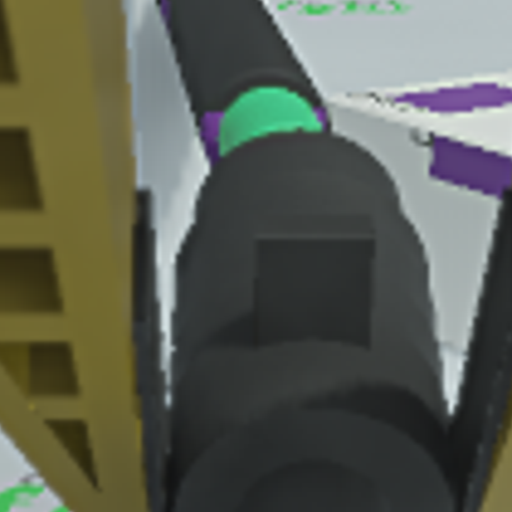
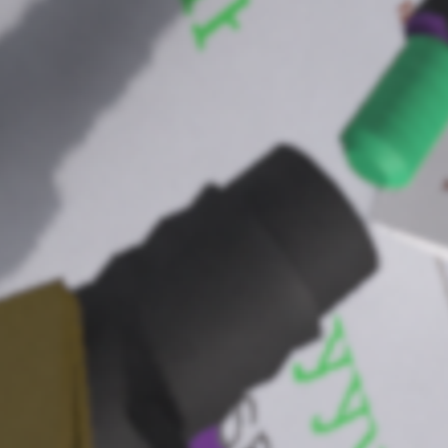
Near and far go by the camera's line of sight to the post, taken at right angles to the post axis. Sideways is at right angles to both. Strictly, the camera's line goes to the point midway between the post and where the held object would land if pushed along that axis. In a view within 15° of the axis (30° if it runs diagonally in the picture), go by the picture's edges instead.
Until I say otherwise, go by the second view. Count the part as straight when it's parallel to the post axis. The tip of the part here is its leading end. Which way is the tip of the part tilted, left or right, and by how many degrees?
Right, 14 degrees

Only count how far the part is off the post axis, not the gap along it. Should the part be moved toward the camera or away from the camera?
toward the camera

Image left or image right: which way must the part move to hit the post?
Image right

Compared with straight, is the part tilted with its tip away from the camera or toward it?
It's tilted with its tip toward the camera.

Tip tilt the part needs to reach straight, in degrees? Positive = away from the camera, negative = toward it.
+7°

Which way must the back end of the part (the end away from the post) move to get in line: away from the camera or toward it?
Toward it
